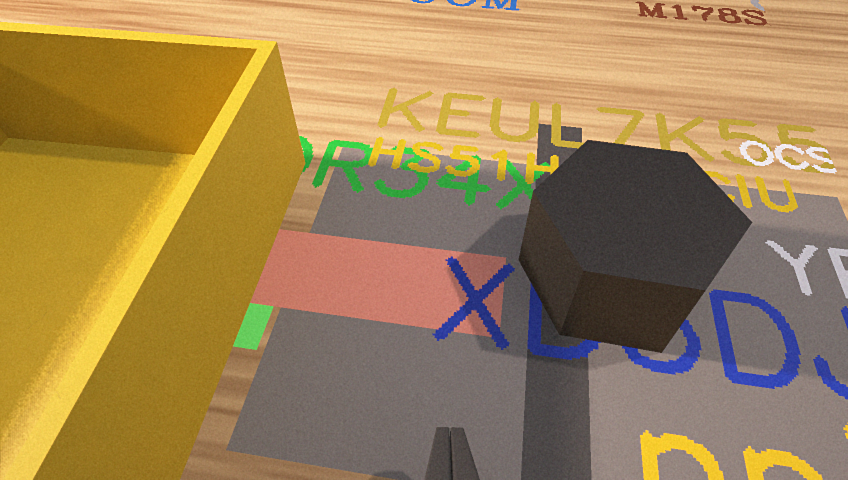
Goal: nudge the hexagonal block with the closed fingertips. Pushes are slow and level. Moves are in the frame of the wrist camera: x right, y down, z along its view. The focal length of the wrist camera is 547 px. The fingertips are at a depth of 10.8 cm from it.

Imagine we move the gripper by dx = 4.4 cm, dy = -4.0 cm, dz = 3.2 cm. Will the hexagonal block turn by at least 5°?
No

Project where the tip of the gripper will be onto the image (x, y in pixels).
(616, 252)

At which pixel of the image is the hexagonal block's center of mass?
(623, 243)

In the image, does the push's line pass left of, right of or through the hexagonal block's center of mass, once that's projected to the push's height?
Through it
